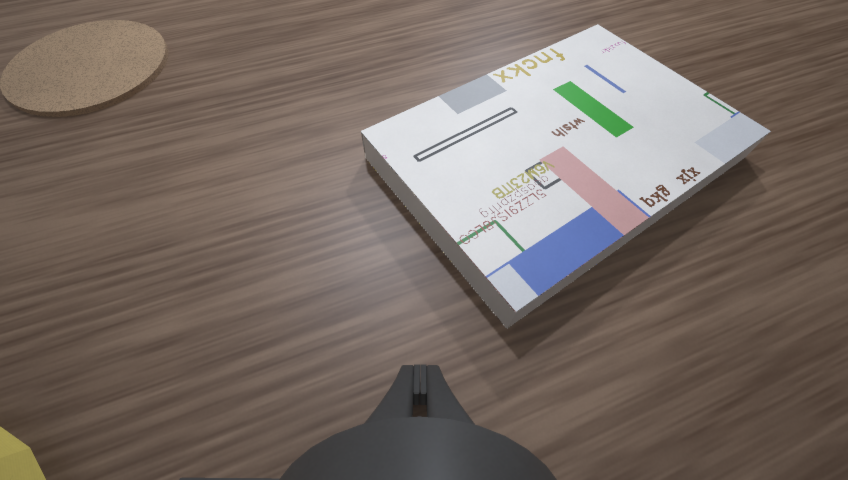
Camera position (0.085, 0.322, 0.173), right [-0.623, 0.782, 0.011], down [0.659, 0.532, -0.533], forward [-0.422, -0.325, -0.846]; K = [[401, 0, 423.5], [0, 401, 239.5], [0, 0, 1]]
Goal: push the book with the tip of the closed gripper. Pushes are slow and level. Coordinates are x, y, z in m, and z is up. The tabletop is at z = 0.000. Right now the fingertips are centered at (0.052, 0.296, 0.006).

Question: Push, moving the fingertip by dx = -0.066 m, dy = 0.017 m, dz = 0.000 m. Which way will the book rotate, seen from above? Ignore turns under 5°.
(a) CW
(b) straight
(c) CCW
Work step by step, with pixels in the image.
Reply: The push goes from (420, 369) to (538, 280).
In the image, it goes mostly right.
The center of mass is at (561, 144). Projected to the push's height, it's at (559, 150).
The push's line passes below the center of mass.
Pushing right, below the center of mass, turns it counterclockwise.
Answer: c
